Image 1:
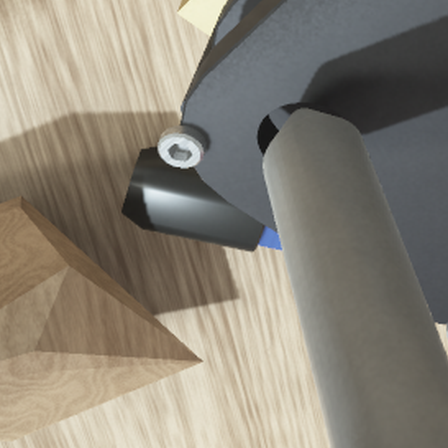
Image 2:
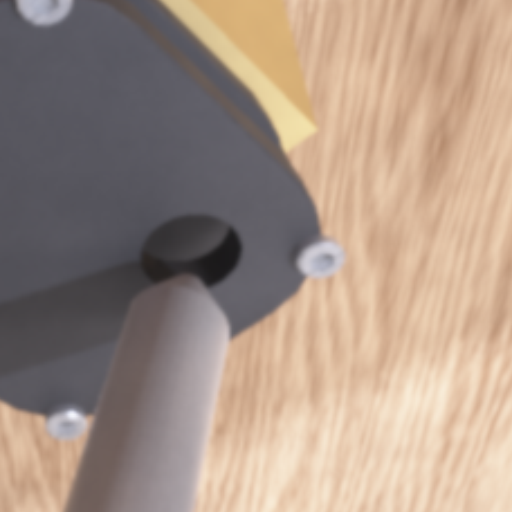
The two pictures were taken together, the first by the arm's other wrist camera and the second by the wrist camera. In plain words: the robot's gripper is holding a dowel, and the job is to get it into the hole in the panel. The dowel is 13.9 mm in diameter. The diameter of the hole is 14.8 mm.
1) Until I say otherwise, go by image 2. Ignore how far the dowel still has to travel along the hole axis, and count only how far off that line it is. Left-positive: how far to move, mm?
-1.6 mm

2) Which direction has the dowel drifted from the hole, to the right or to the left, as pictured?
It has drifted to the left.

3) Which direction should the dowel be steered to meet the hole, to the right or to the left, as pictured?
It should be steered to the right.

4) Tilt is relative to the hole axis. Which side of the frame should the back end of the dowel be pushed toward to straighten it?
Right

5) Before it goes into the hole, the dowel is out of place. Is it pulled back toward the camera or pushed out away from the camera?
Pushed out

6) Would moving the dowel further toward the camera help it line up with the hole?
Yes

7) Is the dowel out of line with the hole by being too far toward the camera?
No
